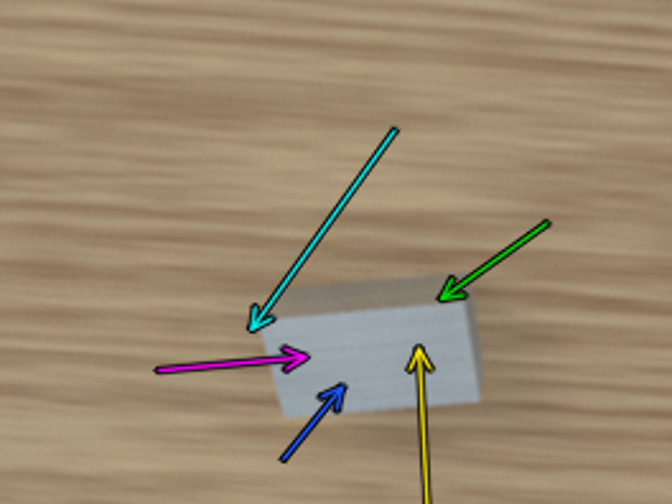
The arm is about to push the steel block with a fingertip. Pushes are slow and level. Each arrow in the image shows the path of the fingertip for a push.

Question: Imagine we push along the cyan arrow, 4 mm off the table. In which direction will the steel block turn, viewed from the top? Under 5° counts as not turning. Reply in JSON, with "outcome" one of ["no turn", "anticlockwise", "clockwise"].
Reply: {"outcome": "anticlockwise"}

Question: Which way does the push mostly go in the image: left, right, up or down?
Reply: down

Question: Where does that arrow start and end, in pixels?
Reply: From (394, 130) to (251, 329)
